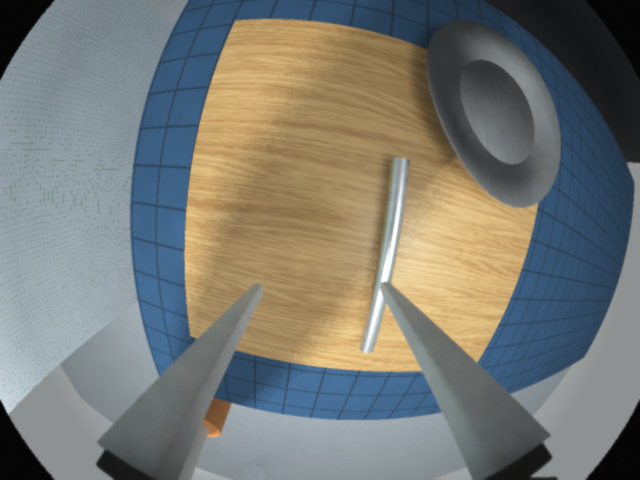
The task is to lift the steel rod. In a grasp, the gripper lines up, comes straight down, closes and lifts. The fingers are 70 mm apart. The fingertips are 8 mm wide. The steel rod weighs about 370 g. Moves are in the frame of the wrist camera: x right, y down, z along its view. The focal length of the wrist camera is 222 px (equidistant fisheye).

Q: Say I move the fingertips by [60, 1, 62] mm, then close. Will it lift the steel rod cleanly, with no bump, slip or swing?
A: No

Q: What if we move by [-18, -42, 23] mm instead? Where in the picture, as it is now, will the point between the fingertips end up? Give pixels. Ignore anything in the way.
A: [295, 220]

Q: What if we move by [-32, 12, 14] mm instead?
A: [272, 301]

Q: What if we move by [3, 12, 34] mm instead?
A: [325, 294]

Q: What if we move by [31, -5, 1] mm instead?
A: [374, 279]

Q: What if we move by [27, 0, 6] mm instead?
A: [364, 286]

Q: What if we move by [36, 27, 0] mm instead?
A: [379, 328]

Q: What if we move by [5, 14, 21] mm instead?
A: [329, 301]

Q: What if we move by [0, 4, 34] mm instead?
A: [321, 284]
